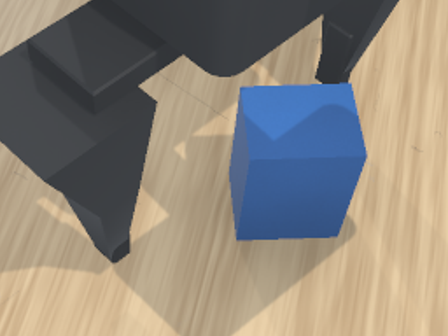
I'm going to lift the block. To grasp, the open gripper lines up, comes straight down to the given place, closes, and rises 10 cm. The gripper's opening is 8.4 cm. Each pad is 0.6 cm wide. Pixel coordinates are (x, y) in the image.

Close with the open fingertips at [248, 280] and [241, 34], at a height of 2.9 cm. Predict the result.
It's held firmly, and lifts cleanly.
